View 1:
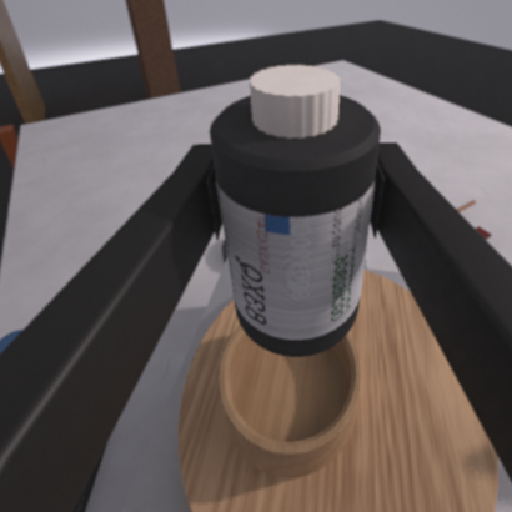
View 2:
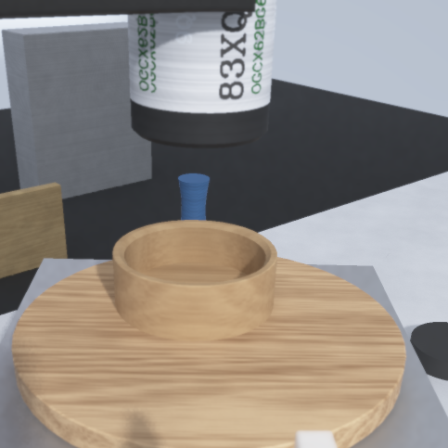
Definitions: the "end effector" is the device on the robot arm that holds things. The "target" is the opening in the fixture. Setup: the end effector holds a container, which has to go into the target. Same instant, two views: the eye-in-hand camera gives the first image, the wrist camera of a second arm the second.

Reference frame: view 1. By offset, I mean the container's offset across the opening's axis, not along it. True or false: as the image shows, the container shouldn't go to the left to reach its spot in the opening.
False
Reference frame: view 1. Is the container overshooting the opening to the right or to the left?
right
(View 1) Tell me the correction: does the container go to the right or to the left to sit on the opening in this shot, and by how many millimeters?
To the left, 3.5 millimeters
